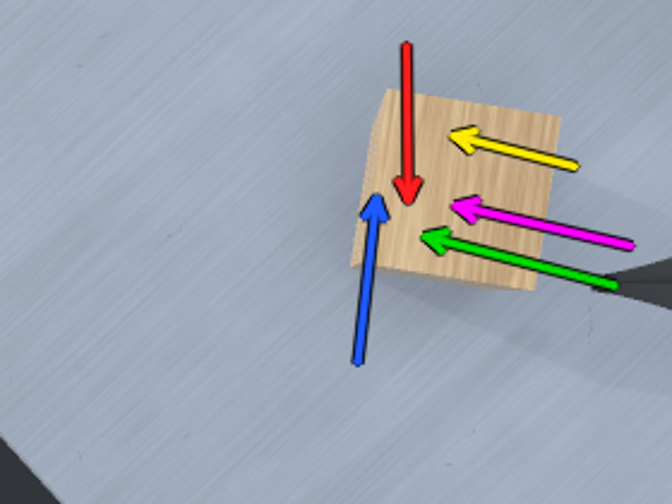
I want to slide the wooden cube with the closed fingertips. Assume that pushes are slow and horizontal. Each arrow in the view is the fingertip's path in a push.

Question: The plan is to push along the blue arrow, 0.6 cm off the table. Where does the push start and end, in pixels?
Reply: From (357, 362) to (376, 198)

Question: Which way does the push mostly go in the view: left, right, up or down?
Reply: up

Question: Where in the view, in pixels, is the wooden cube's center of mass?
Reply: (444, 200)

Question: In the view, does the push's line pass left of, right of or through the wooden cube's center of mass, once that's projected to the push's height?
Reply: Left of it

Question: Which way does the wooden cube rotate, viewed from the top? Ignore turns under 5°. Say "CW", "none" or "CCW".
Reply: CW
